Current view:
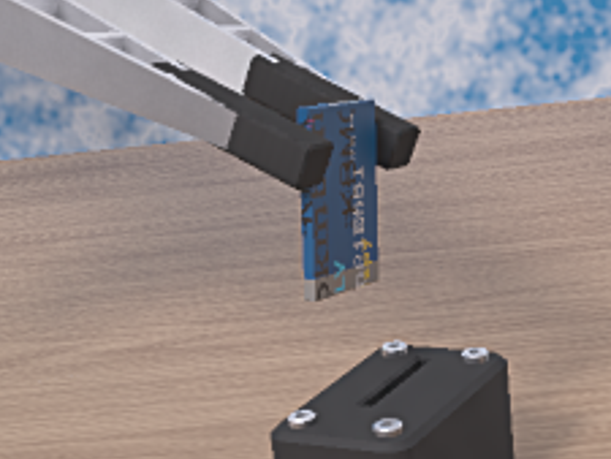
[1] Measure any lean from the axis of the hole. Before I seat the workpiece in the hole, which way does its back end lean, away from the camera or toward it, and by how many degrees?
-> Away from the camera, by 8 degrees.

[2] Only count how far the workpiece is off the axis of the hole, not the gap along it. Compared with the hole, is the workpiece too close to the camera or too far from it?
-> Too far

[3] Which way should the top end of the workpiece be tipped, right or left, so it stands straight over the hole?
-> It should be tipped left.

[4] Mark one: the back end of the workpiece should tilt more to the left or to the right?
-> left

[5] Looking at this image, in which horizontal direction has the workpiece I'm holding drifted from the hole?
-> To the left.

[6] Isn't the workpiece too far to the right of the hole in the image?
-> No
